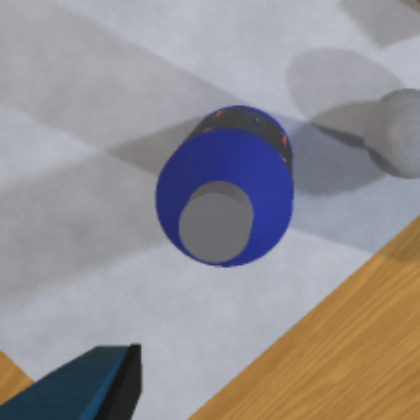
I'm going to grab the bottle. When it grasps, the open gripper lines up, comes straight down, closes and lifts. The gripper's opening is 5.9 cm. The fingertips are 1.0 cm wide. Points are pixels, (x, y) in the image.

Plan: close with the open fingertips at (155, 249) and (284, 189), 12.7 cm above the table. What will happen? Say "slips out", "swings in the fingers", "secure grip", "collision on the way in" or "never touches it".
secure grip
